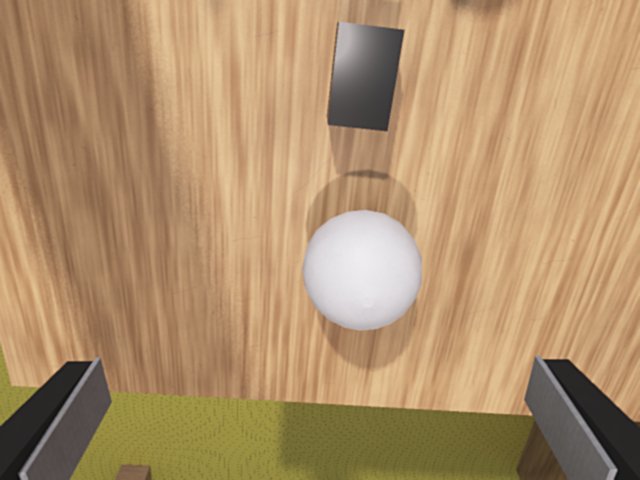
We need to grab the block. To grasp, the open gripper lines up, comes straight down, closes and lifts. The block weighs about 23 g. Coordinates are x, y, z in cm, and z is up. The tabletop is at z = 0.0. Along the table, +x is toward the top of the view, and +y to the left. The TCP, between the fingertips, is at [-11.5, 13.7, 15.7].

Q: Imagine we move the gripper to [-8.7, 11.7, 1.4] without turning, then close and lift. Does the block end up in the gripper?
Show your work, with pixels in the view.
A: Open fingertips: [272, 107] and [451, 107]
Their height above the table: 1.4 cm
Way in: clear.
The fingers overlap it by 0.9 cm from their tips.
Width at the pads: 2.7 cm
Once gripped, the pads press on it head-on.
Weight: about 23 g
Center of mass: [362, 76], 1.3 cm horizontally from the middle of where it's gripped
The pads can hold that.
Answer: Yes
